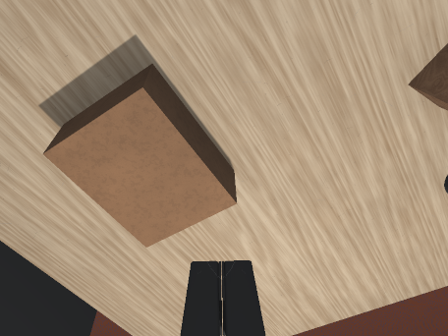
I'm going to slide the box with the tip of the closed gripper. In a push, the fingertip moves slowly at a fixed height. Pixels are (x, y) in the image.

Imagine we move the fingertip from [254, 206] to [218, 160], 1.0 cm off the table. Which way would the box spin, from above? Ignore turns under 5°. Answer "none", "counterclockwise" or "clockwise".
counterclockwise
